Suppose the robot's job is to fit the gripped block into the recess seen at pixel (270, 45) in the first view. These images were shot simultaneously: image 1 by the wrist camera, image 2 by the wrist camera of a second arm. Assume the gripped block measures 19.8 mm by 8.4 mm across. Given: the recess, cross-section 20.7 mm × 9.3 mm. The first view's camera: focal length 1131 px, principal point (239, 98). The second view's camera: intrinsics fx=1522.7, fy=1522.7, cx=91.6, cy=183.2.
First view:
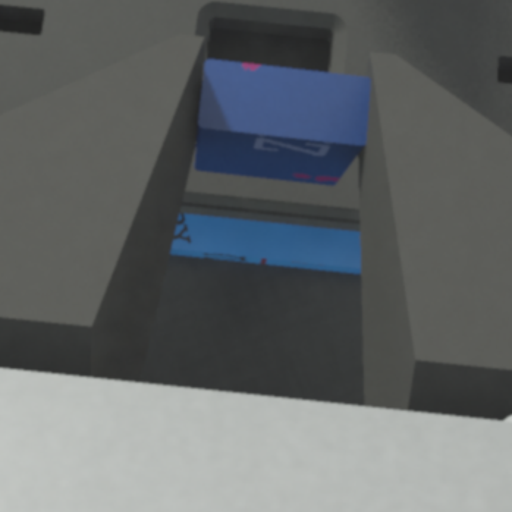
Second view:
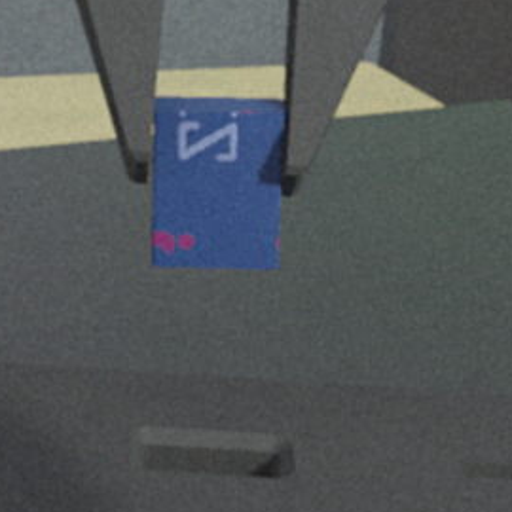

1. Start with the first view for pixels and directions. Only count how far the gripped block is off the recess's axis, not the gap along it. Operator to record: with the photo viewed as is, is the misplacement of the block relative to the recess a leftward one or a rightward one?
Leftward

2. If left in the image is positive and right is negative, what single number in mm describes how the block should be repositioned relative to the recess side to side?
-1 mm

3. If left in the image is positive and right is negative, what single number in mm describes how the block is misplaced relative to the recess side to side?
+1 mm

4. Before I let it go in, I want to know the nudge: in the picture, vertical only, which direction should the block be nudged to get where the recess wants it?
Up

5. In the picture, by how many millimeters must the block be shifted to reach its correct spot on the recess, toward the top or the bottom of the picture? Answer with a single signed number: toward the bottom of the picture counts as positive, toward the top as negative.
-22 mm

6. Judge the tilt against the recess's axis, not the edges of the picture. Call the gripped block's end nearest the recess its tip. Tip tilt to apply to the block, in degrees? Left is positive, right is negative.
-2°
